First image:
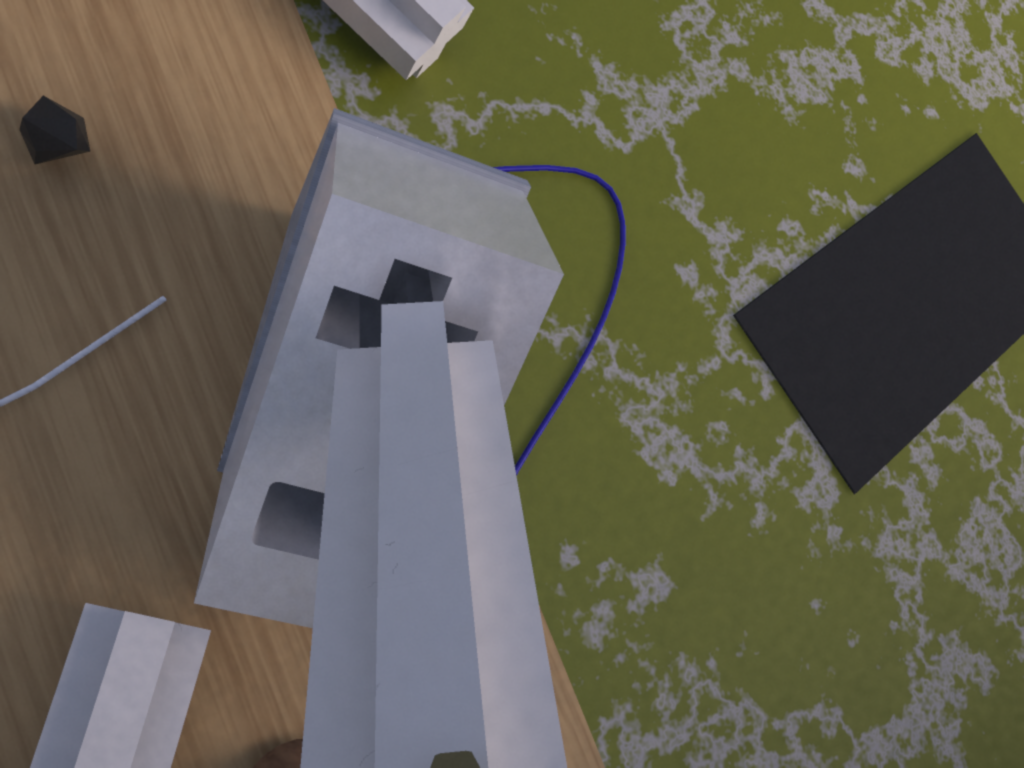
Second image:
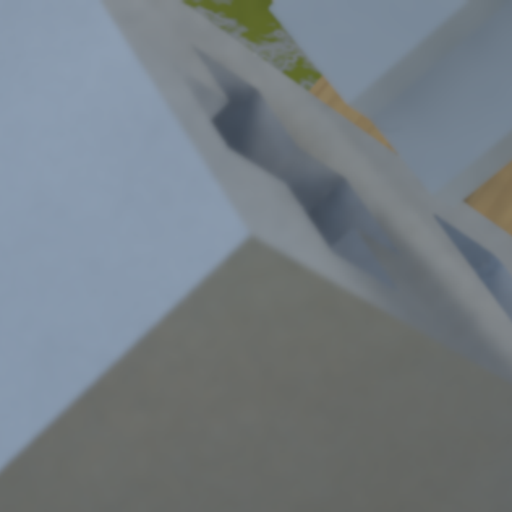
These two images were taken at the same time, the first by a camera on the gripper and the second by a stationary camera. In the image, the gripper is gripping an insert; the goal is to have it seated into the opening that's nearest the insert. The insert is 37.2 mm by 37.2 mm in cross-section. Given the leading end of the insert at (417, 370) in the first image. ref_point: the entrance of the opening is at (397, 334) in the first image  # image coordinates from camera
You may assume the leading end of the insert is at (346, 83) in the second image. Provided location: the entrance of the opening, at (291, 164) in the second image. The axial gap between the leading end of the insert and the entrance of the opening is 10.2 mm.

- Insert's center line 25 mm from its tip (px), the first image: (419, 429)
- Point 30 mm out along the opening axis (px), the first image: (402, 392)
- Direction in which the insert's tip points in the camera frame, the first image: [-0.10, -0.54, 0.83]
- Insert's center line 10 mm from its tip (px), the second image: (412, 25)
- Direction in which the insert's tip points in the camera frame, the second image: [-0.72, 0.61, 0.33]
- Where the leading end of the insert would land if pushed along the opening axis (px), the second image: (284, 142)
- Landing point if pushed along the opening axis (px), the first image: (415, 351)
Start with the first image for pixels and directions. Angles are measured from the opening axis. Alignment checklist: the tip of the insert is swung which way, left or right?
right
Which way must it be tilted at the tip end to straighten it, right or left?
left
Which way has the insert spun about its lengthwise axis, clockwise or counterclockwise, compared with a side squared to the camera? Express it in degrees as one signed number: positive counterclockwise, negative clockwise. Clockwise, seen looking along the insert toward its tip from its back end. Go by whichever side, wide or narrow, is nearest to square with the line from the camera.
1
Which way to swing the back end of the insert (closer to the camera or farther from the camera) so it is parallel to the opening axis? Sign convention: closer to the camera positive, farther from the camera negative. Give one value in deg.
5
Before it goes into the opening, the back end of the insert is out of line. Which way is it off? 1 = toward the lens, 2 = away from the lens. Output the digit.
2
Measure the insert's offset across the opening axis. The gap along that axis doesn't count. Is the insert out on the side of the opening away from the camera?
Yes
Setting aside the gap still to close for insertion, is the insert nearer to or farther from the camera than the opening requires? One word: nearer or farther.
farther
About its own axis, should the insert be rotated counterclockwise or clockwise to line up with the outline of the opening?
Clockwise
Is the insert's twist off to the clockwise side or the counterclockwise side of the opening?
counterclockwise
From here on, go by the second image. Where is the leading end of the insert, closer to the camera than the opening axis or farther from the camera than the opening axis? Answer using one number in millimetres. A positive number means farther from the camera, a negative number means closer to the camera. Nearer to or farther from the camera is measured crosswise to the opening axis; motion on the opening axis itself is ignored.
6
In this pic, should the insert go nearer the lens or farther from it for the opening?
Nearer
